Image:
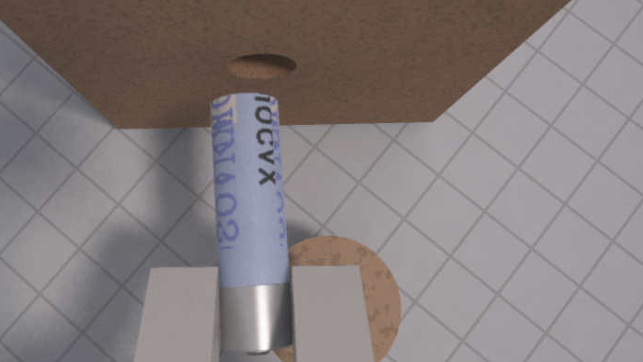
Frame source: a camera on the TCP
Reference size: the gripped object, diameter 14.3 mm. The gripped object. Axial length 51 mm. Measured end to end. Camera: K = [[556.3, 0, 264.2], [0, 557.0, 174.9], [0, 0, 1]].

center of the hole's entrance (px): [261, 67]
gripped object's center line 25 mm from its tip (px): [250, 220]
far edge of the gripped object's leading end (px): [244, 111]
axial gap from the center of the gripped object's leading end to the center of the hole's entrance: 8.1 mm
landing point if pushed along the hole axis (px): [243, 65]
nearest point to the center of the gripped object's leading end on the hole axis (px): [262, 103]
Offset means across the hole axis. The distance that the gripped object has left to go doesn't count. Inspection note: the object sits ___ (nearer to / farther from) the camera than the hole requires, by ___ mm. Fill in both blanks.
Nearer to, 1.2 mm
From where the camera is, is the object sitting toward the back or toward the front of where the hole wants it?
front
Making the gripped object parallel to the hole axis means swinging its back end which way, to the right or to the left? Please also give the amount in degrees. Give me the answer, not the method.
2° left
